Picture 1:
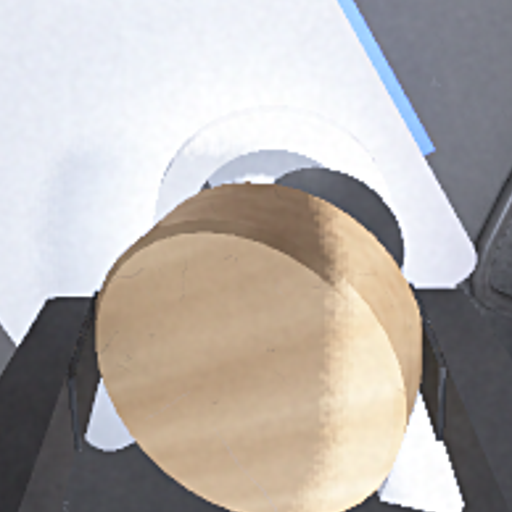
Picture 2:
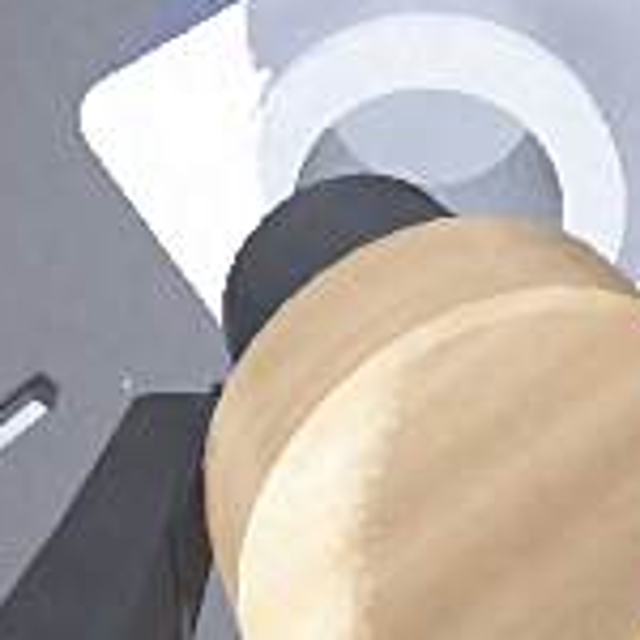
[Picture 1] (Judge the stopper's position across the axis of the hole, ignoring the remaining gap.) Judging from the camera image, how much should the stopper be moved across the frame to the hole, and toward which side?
7.4 mm toward the left
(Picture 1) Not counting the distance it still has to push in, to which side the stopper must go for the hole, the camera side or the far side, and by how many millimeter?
To the far side, 1.3 mm.
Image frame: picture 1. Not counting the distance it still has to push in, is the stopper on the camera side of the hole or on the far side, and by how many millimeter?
On the camera side, 1.3 mm.
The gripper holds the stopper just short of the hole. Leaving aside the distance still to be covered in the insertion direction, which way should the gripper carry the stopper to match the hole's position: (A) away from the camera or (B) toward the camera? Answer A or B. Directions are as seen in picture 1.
A
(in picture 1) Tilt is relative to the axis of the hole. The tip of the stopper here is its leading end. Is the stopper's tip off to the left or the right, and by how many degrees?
The right, 22.1°
